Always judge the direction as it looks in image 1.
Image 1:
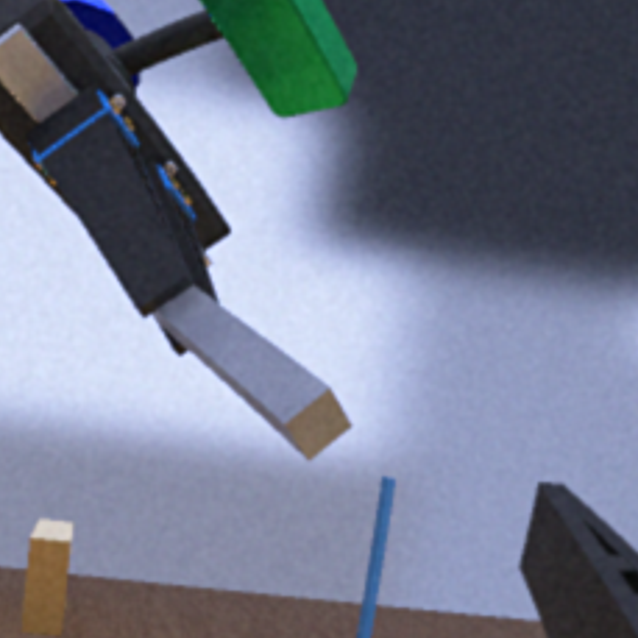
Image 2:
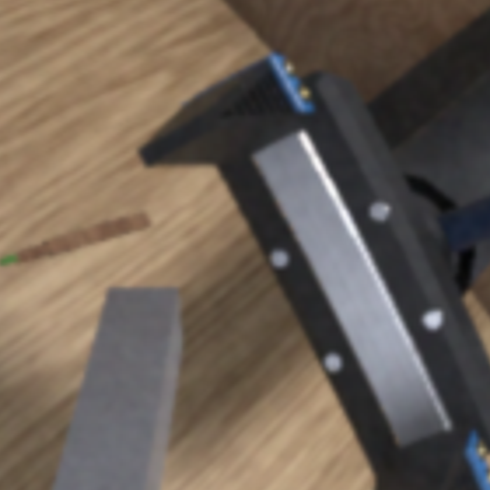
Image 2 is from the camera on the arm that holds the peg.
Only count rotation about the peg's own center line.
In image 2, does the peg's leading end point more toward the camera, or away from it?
Away

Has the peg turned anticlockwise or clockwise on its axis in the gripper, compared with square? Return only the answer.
Clockwise
